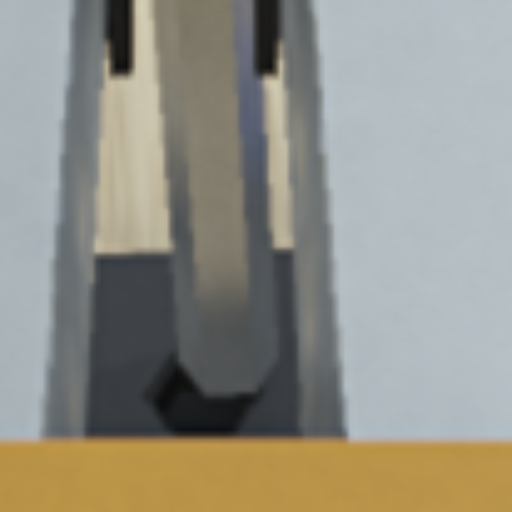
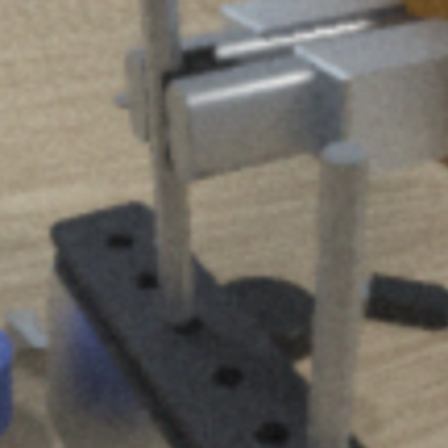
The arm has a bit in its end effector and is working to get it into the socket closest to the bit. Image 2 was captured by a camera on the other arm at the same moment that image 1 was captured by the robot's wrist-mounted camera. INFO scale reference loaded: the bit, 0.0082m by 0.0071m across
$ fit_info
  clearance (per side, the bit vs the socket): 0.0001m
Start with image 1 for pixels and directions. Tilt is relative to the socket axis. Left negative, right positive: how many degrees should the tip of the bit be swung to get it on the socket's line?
-2°
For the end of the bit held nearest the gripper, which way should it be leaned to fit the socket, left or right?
right
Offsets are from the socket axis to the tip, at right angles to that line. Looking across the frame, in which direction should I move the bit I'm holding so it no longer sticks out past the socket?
To the left.
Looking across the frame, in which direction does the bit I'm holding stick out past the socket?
To the right.
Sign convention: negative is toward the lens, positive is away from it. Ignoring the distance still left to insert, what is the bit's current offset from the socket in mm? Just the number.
1.7
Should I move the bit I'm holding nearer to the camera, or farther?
I should move it nearer.
